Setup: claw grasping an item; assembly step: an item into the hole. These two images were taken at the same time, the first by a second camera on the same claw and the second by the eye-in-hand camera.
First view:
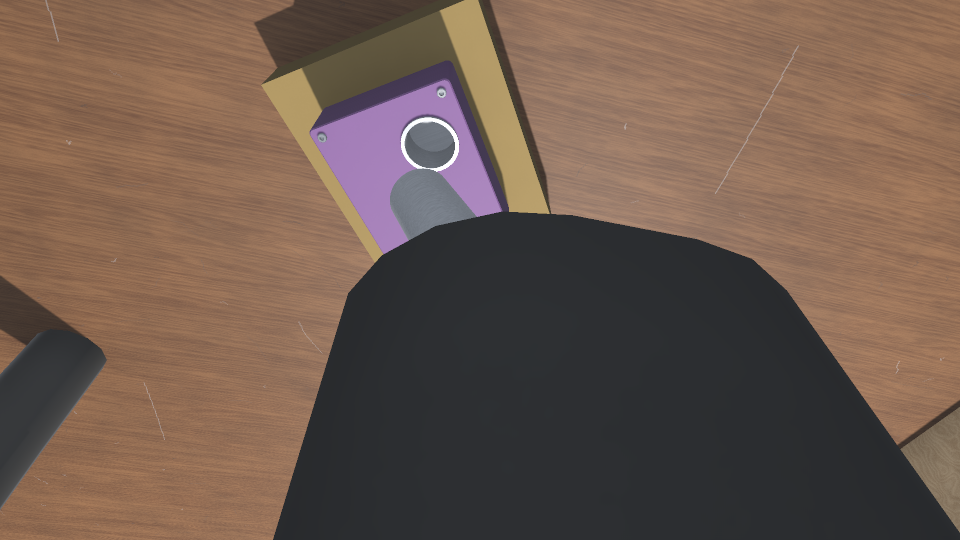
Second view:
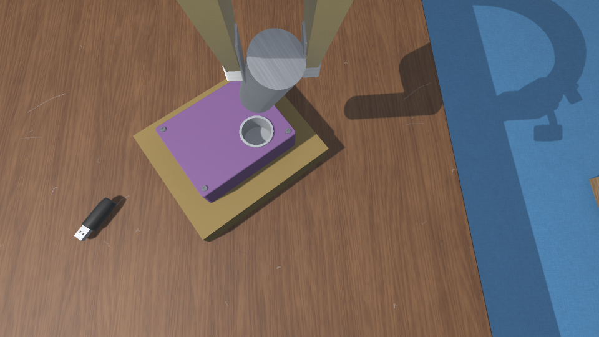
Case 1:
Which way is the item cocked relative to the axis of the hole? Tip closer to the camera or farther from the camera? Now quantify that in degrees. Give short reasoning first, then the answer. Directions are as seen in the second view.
Tip at (257, 94)
50 mm back along its center line: (267, 77)
If it were straight, that would be at (249, 44)
The difference has a component of 31.2 px closer to the camera
At about 1.7 px/mm, that's 31.2 / 1.7 = 18.4 mm
Its rear end leans asin(18.4 / 50) = 22° that way, so its tip points farther from the camera
So: 22° farther

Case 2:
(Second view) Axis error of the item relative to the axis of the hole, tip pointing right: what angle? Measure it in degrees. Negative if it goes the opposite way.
-6

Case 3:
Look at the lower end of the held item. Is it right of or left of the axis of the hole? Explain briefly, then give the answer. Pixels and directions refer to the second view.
Tip at (257, 94), hole at (256, 131)
Gap along the axis ≈ 59.5 mm
Pushed straight in, it lands at (263, 130)
Its miss has a component of 7.4 px right
Scale that way ≈ 1.19 px/mm
Offset = 7.4 / 1.19 = 6.2 mm
So: right
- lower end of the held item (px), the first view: (420, 197)
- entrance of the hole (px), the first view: (429, 145)
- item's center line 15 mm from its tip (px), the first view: (431, 214)
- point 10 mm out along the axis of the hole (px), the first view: (428, 154)
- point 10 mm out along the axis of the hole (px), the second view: (255, 126)
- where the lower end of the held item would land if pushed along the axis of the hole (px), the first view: (431, 133)
